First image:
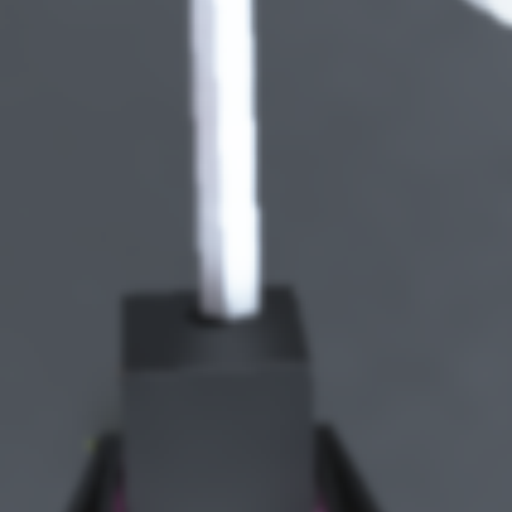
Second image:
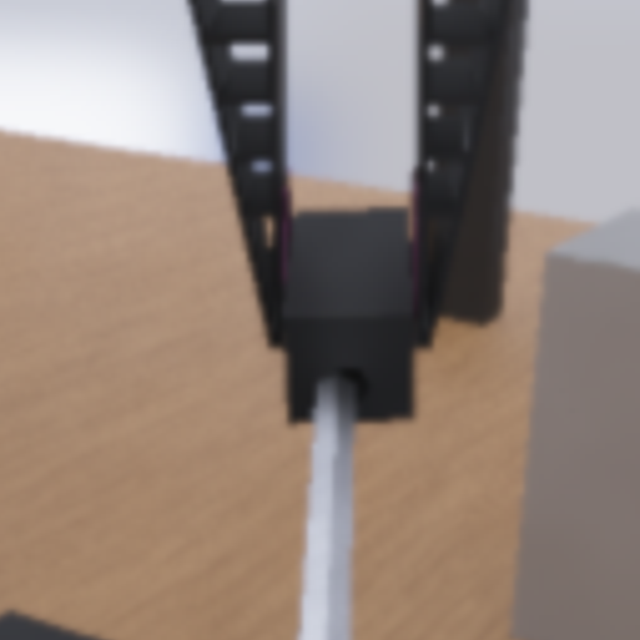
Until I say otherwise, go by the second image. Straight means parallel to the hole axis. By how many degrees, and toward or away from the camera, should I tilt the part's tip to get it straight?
2 degrees, away from the camera.

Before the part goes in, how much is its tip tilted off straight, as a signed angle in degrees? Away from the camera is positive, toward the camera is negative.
-2°

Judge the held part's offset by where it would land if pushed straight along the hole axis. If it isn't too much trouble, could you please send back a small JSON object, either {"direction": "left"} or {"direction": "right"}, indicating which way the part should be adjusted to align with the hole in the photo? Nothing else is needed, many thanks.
{"direction": "right"}

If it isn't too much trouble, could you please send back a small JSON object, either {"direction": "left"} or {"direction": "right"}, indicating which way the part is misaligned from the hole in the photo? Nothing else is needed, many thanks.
{"direction": "left"}

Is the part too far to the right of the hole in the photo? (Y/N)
N

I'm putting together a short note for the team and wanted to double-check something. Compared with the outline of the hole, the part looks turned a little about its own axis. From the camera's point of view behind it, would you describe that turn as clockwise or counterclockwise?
Counterclockwise

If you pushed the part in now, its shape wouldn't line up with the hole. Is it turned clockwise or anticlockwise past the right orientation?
It's turned anticlockwise past it.

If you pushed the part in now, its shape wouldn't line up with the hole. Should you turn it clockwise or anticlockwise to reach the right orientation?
Turn it clockwise.
